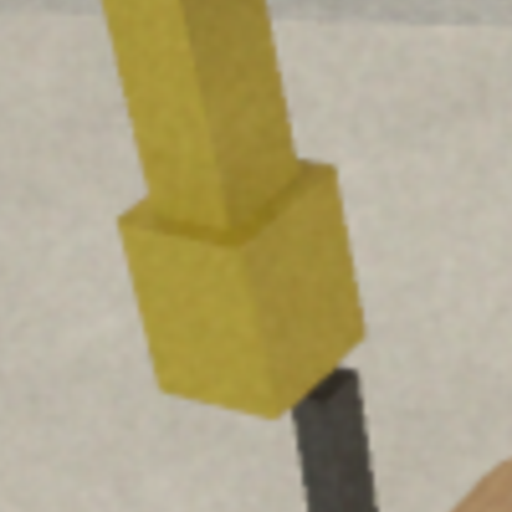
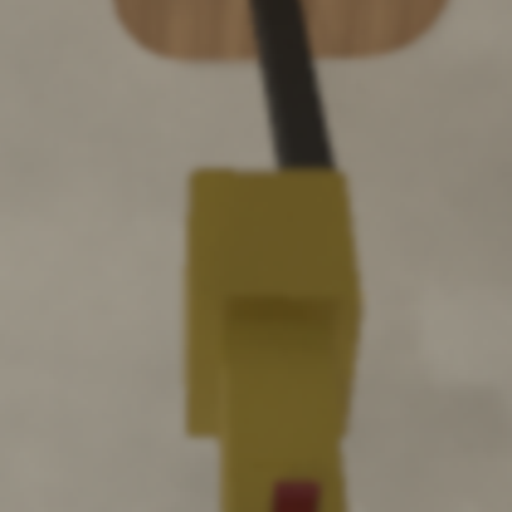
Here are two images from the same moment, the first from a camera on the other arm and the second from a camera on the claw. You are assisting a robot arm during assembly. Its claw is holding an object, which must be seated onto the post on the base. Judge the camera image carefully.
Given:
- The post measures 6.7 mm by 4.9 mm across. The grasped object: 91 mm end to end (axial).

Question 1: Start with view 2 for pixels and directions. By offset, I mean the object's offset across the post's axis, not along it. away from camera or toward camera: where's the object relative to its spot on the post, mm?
away from camera, 2.2 mm

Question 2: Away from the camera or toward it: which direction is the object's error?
Away from the camera.

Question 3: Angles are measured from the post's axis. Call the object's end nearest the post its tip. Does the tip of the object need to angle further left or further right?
Further left

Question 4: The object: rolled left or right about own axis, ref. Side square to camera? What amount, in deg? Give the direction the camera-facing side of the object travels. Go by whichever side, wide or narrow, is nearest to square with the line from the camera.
7° right

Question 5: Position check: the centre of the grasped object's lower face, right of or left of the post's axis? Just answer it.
left
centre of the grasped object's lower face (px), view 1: [263, 363]
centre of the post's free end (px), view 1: [323, 381]
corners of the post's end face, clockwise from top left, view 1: [288, 392], [321, 360], [358, 370], [325, 402]
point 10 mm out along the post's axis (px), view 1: [312, 305]
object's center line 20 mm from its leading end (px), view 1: [229, 204]
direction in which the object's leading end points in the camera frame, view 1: [0.11, 0.80, 0.59]
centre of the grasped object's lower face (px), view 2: [262, 240]
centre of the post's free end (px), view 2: [311, 196]
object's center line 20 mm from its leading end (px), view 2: [271, 362]
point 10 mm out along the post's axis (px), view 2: [321, 253]
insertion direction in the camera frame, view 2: [-0.04, -0.71, 0.70]
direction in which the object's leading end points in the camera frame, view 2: [0.01, -0.71, 0.70]
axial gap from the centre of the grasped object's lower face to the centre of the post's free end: 3.0 mm
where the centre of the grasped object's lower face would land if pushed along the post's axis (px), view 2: [260, 223]
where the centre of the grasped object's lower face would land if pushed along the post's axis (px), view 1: [267, 386]
